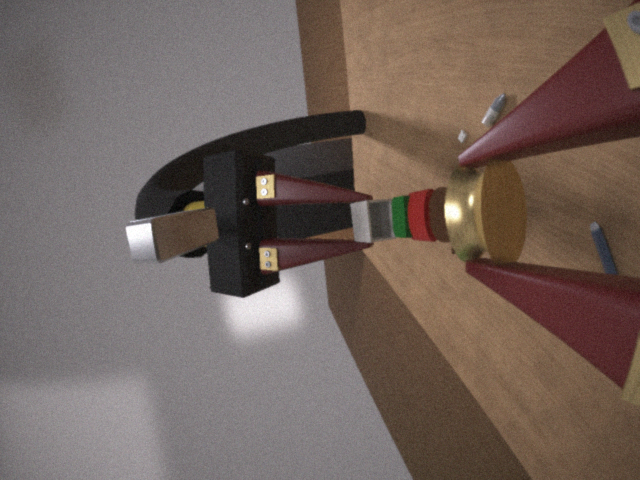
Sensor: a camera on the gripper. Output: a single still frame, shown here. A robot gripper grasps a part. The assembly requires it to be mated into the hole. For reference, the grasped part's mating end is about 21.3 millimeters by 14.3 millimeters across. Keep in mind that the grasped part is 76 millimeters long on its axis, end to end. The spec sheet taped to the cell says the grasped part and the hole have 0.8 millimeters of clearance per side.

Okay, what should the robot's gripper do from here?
Swing the part's rear end 3.8 degrees away from the camera, pivoting on its tip. Turn it 2.6 degrees counterclockwise, as seen from its rear end. Shift the part 1 mm down in the image and 1 mm toward the camera. Then push it straight in.
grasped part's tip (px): (399, 217)
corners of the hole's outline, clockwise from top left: (368, 202), (390, 200), (394, 236), (372, 240)
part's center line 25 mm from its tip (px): (424, 215)
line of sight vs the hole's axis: 30.0 degrees
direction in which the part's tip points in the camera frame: [-0.24, -0.04, 0.97]
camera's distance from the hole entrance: 17.8 cm
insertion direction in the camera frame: [-0.30, -0.03, 0.95]
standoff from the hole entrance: 18 mm
